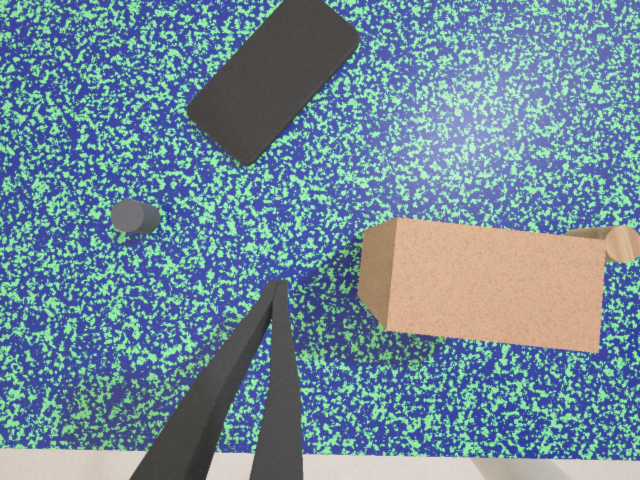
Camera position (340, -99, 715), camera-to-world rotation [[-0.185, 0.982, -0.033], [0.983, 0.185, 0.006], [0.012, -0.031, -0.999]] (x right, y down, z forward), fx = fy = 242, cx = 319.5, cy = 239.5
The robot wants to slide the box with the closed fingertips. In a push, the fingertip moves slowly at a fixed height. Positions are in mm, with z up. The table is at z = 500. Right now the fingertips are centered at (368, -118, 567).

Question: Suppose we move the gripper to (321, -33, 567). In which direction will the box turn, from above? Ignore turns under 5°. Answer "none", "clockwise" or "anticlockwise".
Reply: clockwise
